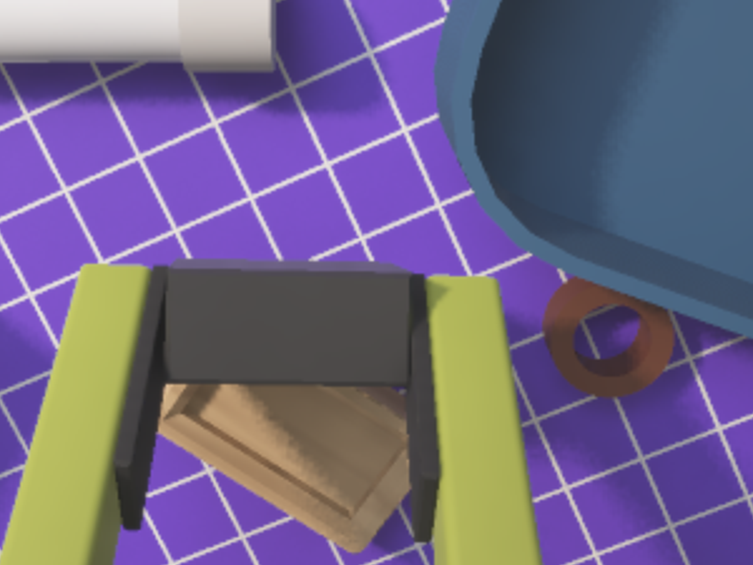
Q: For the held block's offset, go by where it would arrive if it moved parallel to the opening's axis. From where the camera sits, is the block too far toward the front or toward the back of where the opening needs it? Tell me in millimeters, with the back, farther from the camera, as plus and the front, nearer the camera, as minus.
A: -23.3 mm
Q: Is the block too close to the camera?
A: Yes.
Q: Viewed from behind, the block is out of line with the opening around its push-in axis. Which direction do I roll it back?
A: Clockwise
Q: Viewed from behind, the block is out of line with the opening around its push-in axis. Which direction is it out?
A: Counterclockwise
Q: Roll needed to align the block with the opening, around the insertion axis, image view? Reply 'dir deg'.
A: cw 32
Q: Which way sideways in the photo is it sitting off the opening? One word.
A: left
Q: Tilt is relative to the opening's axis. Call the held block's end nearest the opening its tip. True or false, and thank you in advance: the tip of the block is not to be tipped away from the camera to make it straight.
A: True
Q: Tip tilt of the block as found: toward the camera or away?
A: As found, the tip is tilted 15° away from the camera.
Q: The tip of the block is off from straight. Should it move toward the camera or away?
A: toward
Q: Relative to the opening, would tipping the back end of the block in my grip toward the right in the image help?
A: No
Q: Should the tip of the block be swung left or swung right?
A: It should be swung right.
